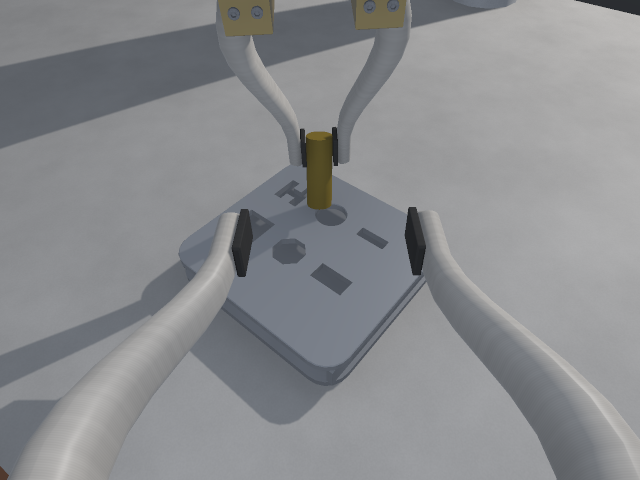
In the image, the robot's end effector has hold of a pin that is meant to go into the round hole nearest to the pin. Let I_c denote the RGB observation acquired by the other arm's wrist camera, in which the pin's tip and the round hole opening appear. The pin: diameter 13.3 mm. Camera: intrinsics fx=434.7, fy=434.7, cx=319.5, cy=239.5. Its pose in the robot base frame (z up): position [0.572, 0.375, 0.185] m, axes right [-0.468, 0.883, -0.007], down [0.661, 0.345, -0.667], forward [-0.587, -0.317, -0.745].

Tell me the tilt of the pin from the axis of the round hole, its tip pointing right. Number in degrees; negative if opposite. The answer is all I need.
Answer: -0.2
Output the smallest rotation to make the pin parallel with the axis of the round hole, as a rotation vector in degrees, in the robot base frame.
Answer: [-7, 14, 0]
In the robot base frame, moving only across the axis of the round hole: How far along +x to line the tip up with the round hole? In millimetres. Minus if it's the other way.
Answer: +1.0
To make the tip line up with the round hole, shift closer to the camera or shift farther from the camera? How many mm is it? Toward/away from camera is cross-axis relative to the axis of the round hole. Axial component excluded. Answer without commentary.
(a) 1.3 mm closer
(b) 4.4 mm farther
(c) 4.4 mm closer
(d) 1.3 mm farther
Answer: c
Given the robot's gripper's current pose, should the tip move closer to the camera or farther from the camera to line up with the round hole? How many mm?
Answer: 4.4 mm closer
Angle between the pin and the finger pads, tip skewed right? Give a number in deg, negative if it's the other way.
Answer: -2.5
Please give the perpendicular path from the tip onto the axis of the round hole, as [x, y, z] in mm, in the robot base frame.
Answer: [1.0, 7.8, 0.0]
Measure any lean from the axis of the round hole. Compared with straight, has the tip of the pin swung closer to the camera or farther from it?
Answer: closer
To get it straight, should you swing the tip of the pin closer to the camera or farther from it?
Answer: farther
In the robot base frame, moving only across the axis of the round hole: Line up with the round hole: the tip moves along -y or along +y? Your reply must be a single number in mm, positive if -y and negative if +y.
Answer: -7.8
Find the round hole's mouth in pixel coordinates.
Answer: [331, 214]
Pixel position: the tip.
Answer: [319, 203]
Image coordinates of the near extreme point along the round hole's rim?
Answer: [331, 225]
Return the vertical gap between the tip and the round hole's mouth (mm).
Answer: 3.6
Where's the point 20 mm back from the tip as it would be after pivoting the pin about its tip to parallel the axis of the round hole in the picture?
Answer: [319, 175]
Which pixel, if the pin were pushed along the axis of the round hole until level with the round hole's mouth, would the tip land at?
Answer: [319, 208]
